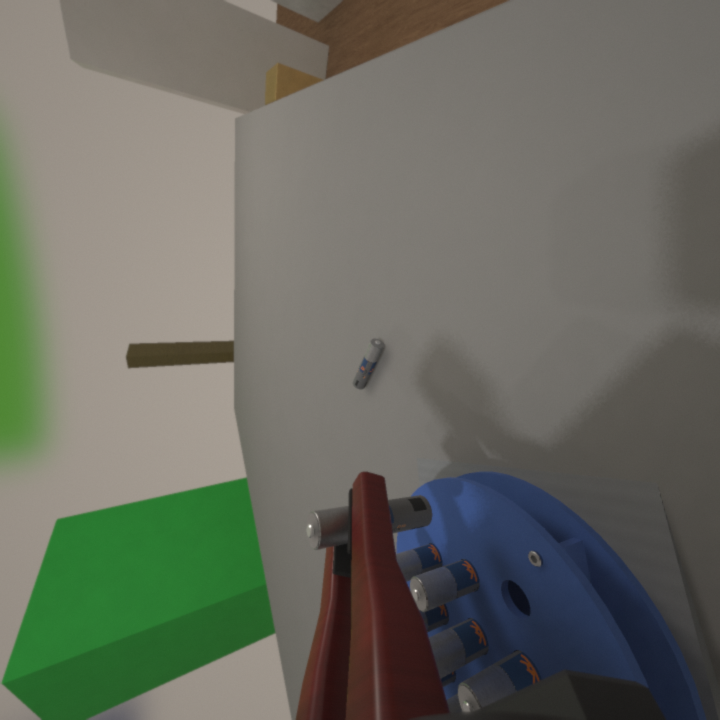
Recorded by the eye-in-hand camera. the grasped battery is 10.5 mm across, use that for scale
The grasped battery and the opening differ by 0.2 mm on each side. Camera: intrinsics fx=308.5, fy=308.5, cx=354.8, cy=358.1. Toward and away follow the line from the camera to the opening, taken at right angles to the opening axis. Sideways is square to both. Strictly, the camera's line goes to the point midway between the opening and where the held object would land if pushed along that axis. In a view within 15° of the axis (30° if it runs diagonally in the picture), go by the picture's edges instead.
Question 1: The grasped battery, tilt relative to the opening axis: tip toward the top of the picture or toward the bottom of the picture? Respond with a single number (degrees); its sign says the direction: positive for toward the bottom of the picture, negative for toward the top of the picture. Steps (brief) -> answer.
Tip at (423, 510)
30 mm back along its center line: (352, 523)
If it were straight, that would be at (350, 527)
The difference has a component of 2.3 px toward the top of the picture
At about 3.41 px/mm, that's 2.3 / 3.41 = 0.7 mm
Its rear end leans asin(0.7 / 30) = 1° that way, so its tip points toward the bottom of the picture
=> 1
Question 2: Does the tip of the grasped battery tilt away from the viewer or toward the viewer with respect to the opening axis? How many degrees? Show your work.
If it were straight, the grasped battery would be seen about 55° from end-on
It's seen about 50° from end-on
Its rear end leans 55 - 50 = 5° toward the viewer, so its tip points away from the viewer
=> Away, 5°
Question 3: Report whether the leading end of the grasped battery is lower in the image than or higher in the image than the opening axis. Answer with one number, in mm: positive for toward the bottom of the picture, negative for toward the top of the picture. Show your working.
Tip at (423, 510), opening at (515, 599)
Gap along the axis ≈ 21.2 mm
Pushed straight in, it lands at (465, 500)
Its miss has a component of 109.3 px toward the top of the picture
Scale that way ≈ 3.34 px/mm
Offset = 109.3 / 3.34 = 32.7 mm
=> -32.7
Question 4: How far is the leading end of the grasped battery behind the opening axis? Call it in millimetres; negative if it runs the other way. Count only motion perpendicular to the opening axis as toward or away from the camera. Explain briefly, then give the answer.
Tip at (423, 510), opening at (515, 599)
Gap along the axis ≈ 21.2 mm
Pushed straight in, it lands at (465, 500)
Its miss has a component of 4.4 px away from the viewer
Scale that way ≈ 1.85 px/mm
Offset = 4.4 / 1.85 = 2.4 mm
=> 2.4
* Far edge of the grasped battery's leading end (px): (415, 514)
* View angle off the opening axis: 48°
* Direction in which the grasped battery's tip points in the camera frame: [0.87, 0.10, 0.49]
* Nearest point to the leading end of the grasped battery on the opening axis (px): (468, 621)
